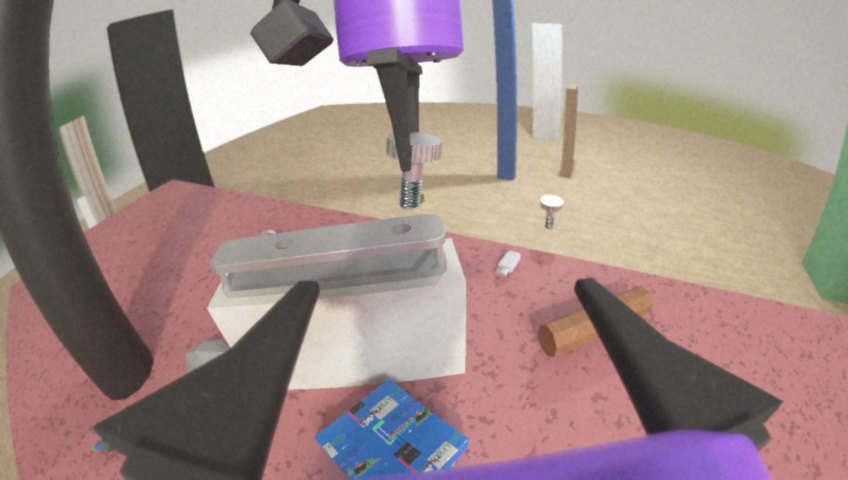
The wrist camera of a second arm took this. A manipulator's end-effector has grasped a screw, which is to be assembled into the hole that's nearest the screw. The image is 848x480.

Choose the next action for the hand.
Tilt the screw's top 10° left, pivoting on its leading end. Shift the screw 6.5 mm left and 11.1 mm away from the camera. Then slide it straight in.
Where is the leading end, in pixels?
x=409, y=205
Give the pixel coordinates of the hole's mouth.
x=400, y=228
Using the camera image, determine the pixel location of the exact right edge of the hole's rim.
x=411, y=227
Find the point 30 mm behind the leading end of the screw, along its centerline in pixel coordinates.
x=413, y=154
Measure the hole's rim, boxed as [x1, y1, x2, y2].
[390, 223, 411, 234]
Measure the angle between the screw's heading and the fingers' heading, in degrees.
12°
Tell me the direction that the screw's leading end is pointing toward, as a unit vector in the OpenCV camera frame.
[-0.09, 0.86, 0.50]
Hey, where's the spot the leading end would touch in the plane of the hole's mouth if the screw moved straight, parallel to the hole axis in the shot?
x=412, y=237
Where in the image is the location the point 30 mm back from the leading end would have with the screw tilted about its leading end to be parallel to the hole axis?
x=403, y=154
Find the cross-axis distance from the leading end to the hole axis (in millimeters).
12.9 mm
